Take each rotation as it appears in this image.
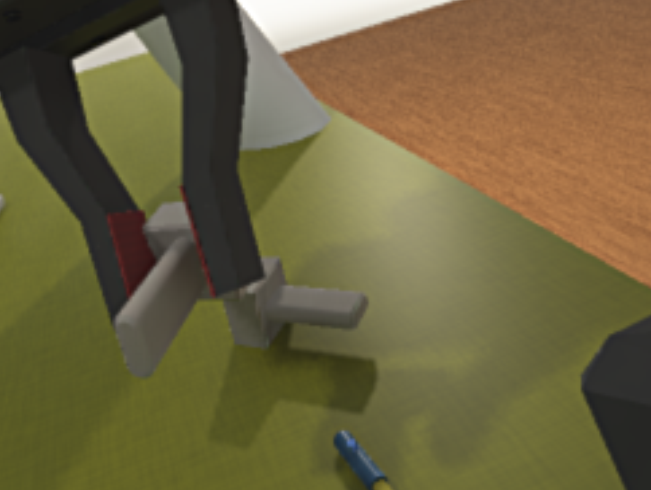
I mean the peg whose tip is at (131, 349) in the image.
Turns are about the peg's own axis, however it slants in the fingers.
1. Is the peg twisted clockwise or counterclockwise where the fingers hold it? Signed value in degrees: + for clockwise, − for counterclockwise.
13
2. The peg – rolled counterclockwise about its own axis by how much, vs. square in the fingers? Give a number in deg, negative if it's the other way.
-13
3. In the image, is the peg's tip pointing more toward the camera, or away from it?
Toward
